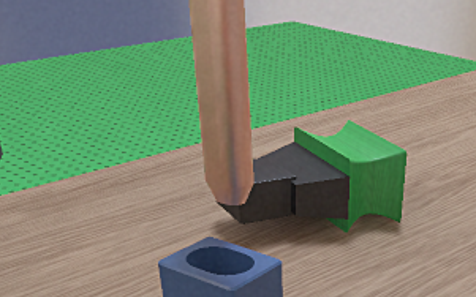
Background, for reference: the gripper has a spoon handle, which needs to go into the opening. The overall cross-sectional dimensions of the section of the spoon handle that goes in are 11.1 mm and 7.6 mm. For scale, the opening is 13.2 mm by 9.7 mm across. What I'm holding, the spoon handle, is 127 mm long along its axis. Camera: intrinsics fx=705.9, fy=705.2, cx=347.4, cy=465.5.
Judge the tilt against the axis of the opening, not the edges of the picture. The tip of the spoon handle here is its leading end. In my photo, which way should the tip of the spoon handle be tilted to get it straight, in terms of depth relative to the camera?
Away from the camera
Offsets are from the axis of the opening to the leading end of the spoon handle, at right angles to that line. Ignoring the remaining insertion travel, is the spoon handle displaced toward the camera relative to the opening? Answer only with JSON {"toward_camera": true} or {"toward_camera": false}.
{"toward_camera": false}
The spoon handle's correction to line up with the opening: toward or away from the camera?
Toward
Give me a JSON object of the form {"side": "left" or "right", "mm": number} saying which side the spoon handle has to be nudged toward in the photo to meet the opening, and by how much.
{"side": "left", "mm": 3}
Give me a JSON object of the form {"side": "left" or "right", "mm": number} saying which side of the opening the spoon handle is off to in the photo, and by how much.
{"side": "right", "mm": 3}
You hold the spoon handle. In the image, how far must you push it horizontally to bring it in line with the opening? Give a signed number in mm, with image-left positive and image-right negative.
+3 mm
